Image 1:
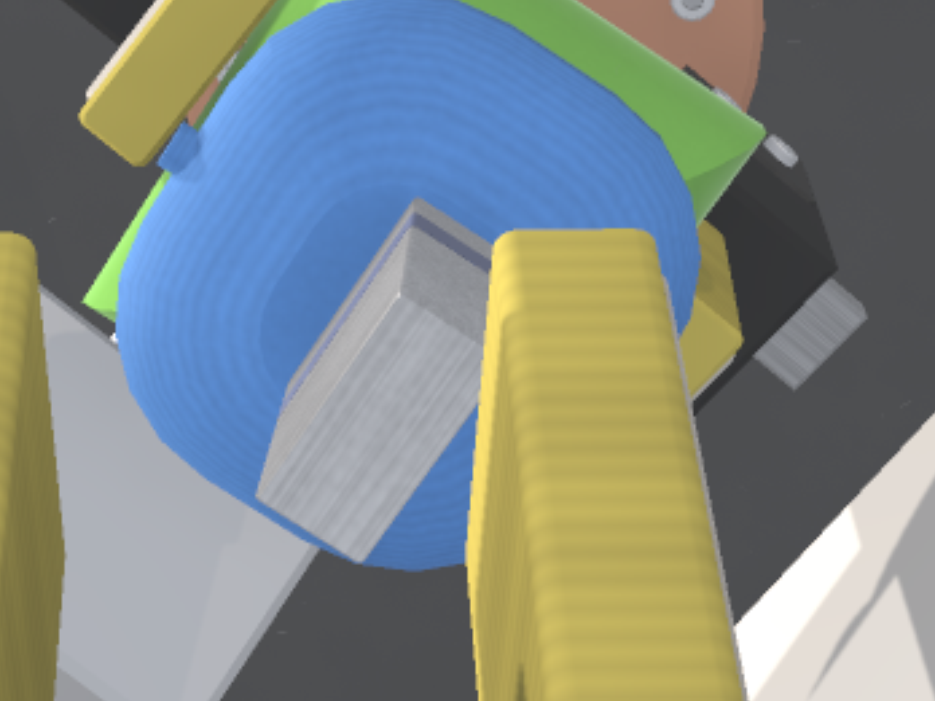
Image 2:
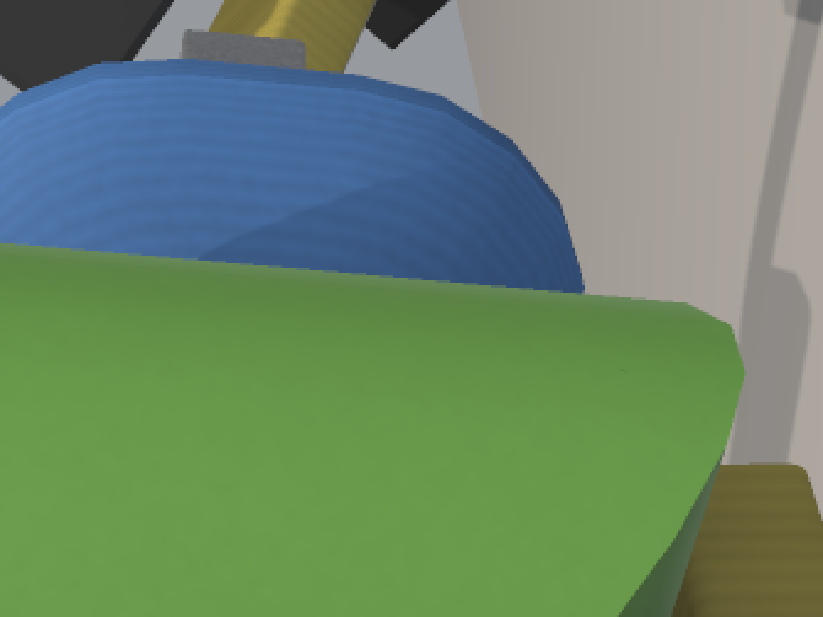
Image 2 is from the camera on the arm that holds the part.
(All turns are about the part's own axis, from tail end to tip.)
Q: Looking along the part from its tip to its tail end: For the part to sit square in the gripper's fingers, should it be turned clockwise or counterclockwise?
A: clockwise
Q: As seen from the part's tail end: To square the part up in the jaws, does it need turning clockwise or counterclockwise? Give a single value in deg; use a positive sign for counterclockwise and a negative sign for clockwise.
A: 6
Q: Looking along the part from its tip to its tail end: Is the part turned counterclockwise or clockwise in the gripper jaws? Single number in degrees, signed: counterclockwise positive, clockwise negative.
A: 6
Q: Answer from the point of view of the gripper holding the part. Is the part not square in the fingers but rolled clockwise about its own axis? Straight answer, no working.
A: yes
